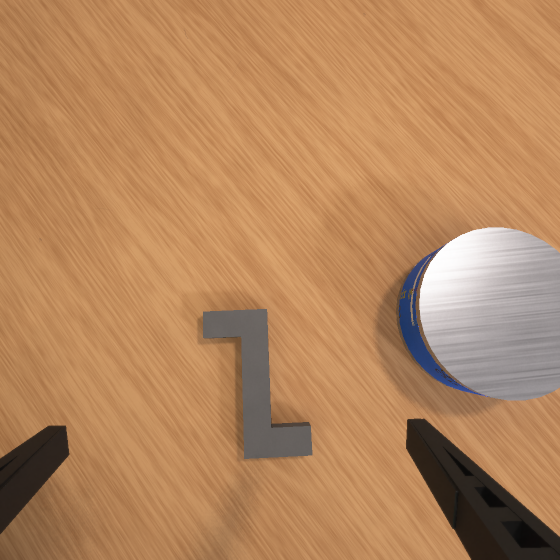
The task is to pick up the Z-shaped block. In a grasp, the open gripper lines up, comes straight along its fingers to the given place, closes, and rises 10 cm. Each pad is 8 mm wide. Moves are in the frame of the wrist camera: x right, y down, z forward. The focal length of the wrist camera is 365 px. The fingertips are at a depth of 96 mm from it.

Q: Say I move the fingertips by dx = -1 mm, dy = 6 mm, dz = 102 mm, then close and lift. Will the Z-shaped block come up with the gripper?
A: Yes

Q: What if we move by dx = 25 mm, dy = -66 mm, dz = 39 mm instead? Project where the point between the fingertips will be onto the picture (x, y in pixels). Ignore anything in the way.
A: [319, 212]

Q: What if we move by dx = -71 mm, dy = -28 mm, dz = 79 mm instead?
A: [108, 307]

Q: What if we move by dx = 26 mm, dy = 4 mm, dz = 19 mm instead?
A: [328, 425]
